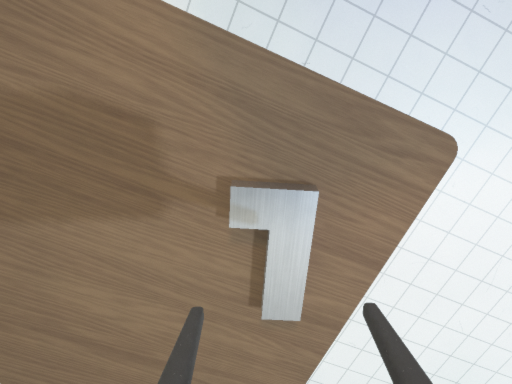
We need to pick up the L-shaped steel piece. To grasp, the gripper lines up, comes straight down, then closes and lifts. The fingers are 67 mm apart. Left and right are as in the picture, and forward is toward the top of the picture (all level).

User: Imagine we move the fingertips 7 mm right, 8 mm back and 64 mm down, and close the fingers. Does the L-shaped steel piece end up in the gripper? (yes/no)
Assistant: yes

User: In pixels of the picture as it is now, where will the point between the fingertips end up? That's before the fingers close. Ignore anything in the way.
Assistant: (284, 247)

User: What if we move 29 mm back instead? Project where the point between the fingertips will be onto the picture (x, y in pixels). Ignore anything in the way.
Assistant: (281, 361)

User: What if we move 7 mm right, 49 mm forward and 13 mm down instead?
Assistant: (301, 190)

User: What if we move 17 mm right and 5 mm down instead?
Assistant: (320, 302)

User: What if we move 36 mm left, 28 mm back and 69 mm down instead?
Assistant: (217, 271)

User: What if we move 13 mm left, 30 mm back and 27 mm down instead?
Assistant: (253, 320)

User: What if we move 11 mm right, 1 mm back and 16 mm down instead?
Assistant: (304, 288)
